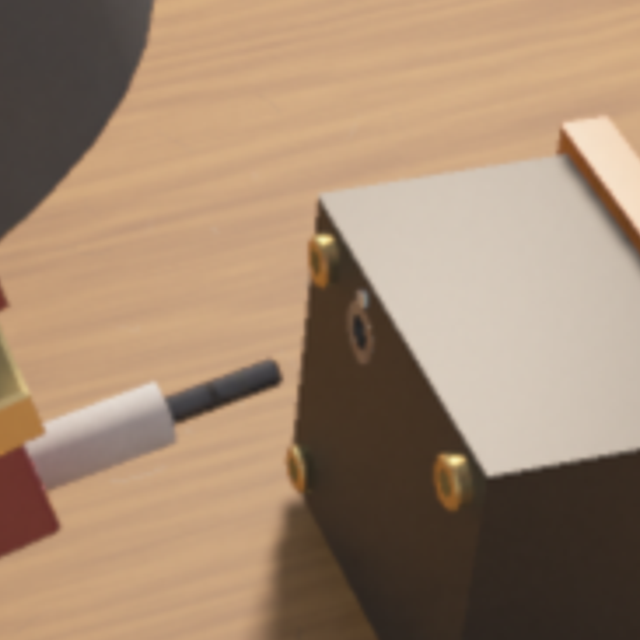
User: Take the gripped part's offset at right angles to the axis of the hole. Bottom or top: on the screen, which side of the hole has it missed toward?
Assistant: bottom

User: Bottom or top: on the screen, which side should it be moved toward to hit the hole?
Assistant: top

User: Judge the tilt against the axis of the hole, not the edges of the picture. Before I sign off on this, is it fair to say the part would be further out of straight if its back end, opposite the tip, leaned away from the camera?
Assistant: Yes

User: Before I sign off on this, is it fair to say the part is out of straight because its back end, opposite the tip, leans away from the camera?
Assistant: Yes

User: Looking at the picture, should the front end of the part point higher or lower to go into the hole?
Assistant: lower

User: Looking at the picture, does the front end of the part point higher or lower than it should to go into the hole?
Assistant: higher

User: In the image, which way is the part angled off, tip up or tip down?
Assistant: Tip up
